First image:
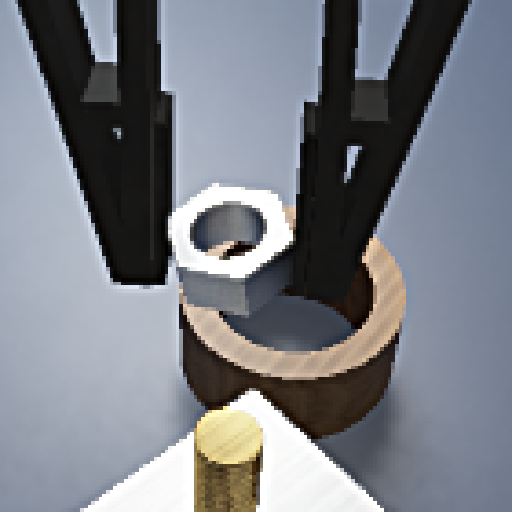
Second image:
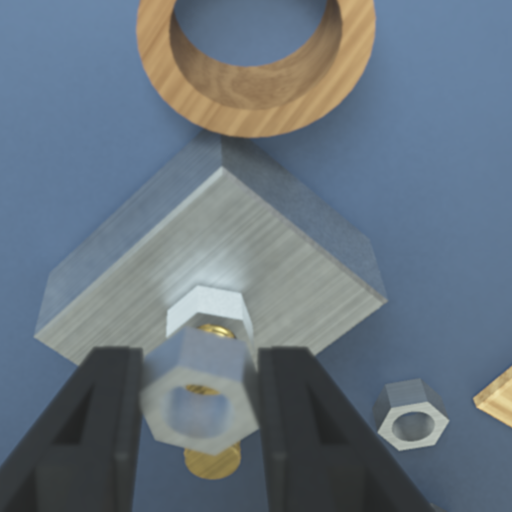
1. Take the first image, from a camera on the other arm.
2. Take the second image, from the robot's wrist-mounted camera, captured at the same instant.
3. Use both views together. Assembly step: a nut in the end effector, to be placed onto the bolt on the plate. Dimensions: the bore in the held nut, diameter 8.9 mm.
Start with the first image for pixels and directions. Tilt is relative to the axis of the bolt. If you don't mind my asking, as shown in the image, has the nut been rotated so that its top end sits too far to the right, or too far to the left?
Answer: Its top end sits 7° too far to the left.
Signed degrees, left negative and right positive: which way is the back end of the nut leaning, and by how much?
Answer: -7°
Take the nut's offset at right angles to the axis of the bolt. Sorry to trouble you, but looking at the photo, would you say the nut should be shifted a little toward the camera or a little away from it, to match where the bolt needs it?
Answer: toward
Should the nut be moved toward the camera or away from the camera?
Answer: toward the camera
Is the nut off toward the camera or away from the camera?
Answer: away from the camera
